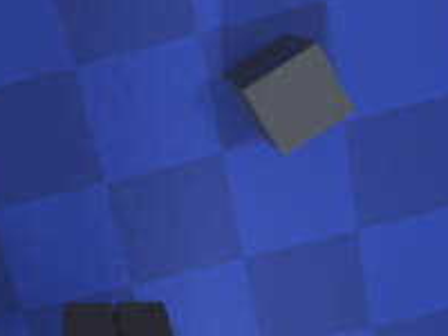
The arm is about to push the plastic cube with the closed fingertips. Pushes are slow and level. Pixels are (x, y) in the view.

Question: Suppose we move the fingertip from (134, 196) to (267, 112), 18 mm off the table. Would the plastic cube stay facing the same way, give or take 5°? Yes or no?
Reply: Yes
